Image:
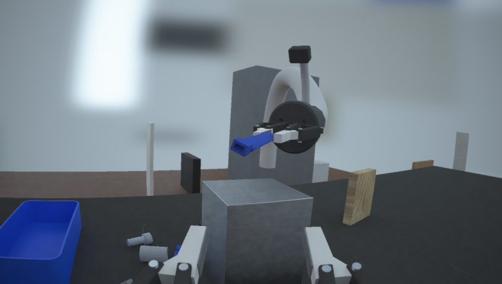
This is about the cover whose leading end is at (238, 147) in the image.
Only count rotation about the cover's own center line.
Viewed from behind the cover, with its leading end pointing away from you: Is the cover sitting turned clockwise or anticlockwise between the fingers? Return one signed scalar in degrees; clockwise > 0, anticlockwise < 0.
-21.6
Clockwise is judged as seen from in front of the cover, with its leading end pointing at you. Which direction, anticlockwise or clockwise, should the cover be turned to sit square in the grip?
anticlockwise
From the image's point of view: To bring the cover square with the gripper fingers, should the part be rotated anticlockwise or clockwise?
anticlockwise
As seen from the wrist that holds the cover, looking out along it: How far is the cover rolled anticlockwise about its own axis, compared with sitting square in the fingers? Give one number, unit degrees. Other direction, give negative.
21.6
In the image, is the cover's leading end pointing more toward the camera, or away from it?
toward
